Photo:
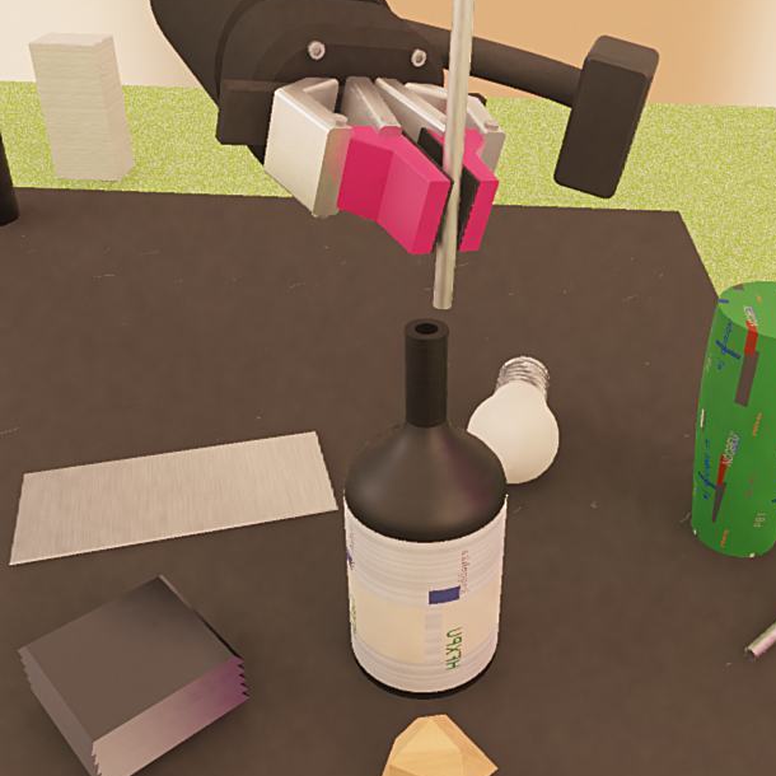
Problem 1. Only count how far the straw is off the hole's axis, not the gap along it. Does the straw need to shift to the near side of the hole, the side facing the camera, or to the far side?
far
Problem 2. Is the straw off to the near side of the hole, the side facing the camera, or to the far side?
near
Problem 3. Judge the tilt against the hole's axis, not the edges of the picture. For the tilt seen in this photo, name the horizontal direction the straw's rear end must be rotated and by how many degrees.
Left, 3°
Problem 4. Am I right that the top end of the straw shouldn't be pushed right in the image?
Yes
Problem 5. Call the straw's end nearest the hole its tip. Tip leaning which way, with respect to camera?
Toward the camera.
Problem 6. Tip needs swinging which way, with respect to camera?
Away from the camera.
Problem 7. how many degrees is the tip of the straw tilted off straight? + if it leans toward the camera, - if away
+2°
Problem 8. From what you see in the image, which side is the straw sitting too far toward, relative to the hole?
The right
